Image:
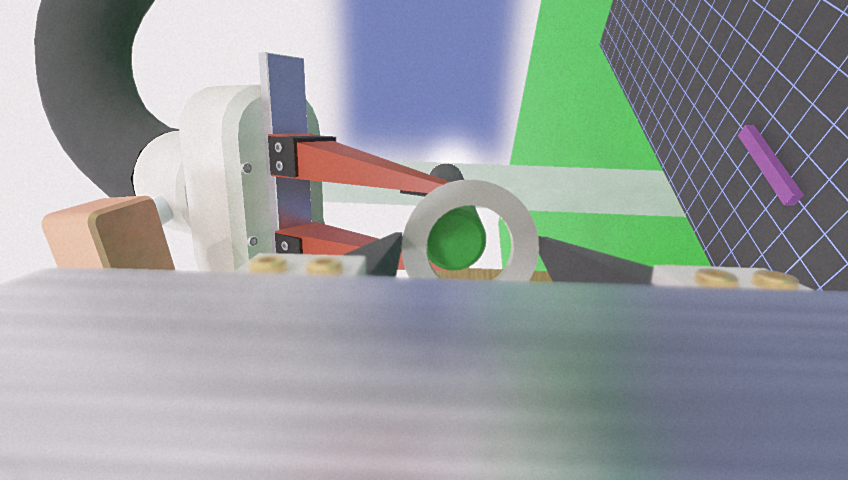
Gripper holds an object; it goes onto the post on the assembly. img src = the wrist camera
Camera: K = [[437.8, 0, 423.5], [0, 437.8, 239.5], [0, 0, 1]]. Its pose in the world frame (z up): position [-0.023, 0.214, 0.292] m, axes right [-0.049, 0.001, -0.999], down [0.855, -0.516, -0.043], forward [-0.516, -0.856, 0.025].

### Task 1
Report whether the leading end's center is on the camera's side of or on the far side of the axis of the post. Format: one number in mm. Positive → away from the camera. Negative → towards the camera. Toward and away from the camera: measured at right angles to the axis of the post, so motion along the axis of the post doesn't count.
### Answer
2
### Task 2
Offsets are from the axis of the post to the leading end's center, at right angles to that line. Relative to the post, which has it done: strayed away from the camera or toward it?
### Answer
away
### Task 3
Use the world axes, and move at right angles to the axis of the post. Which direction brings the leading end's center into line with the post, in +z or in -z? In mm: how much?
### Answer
+z, 5 mm
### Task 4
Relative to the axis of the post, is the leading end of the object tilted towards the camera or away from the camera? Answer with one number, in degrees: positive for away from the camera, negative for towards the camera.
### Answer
5.7
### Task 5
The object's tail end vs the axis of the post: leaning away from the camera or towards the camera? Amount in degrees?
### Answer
Towards, 5.7°
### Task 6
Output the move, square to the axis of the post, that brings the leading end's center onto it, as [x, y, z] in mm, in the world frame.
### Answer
[-0.5, 0.6, 4.8]
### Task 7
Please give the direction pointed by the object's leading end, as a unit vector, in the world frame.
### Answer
[-0.65, -0.76, 0.01]
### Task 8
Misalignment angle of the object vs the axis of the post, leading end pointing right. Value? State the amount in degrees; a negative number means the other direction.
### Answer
-1.5
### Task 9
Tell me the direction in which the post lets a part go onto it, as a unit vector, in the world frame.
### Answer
[-0.73, -0.69, 0.01]
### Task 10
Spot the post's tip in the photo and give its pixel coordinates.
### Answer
(454,241)
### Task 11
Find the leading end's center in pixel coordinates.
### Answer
(468,246)
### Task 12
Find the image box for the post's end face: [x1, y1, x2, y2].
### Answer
[427, 215, 481, 267]
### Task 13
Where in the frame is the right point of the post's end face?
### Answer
(481,236)
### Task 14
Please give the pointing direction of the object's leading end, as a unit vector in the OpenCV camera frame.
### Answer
[0.02, -0.17, 0.99]
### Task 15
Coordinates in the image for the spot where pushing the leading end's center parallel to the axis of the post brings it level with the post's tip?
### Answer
(468,244)
